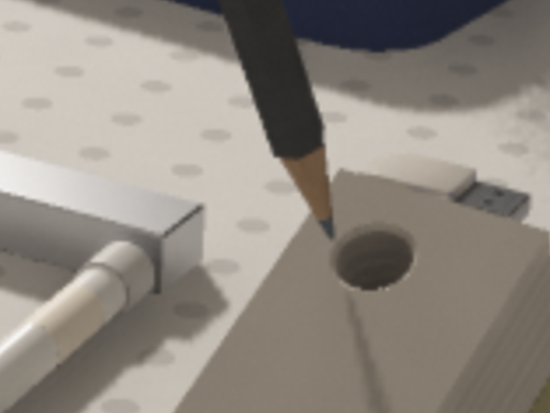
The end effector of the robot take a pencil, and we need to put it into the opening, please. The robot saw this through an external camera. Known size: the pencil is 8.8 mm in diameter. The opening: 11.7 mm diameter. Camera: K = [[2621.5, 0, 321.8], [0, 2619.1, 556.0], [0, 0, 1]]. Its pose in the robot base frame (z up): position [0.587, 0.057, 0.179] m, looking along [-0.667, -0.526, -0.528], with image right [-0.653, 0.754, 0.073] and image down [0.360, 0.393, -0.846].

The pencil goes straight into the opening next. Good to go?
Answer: No. Swing the pencil's rear end 5° right and 12° to the near side, pivoting on its leading end. Shift the pencil 0.54 cm right and 0.35 cm to the near side. Then slide it straight in.
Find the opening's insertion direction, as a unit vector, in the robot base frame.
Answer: [-0.44, -0.08, -0.89]
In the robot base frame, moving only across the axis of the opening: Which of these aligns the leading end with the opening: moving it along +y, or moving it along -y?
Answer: +y
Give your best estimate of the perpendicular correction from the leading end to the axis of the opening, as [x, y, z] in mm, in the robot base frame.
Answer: [-1.7, 6.2, 0.3]
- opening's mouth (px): (373, 256)
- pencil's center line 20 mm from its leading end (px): (295, 131)
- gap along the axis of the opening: 0.21 cm
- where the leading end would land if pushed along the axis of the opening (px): (334, 247)
